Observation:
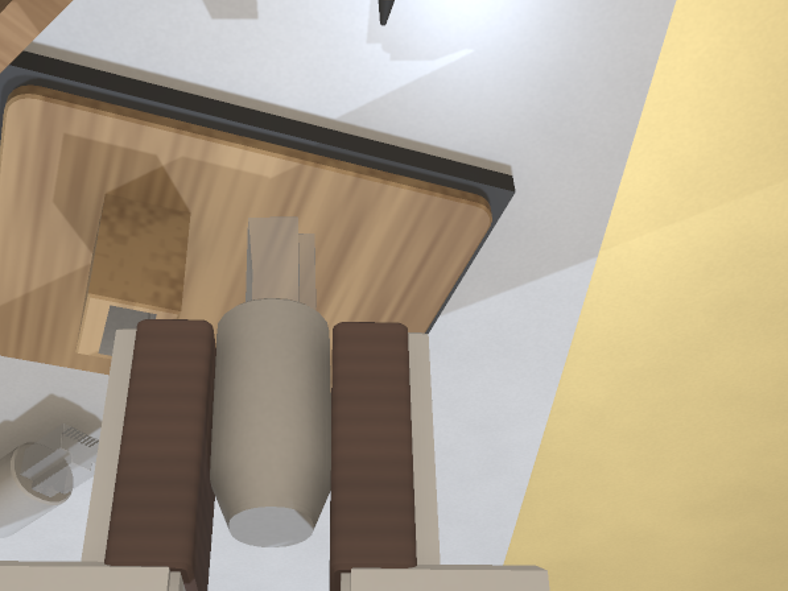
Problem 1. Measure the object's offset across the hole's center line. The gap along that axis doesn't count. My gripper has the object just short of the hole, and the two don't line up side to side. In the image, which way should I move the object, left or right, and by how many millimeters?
Left, 20.1 mm
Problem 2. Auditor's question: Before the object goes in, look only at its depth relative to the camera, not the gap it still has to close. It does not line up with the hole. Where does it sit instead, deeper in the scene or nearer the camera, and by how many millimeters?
Nearer the camera, 26.7 mm
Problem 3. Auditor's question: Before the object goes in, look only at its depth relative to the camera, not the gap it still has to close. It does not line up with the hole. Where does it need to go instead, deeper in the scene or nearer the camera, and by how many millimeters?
Deeper in the scene, 26.7 mm
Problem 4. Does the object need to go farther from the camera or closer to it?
Farther from the camera, by 26.7 mm.
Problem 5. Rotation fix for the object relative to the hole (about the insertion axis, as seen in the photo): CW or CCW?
CW
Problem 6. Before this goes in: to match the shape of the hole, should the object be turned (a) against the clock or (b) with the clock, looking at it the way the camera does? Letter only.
b
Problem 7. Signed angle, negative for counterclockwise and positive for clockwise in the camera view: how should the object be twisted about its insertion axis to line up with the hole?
18°
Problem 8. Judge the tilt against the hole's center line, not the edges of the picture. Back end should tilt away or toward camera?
toward
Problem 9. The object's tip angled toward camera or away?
toward
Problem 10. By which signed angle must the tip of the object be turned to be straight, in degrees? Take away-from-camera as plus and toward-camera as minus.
+4°
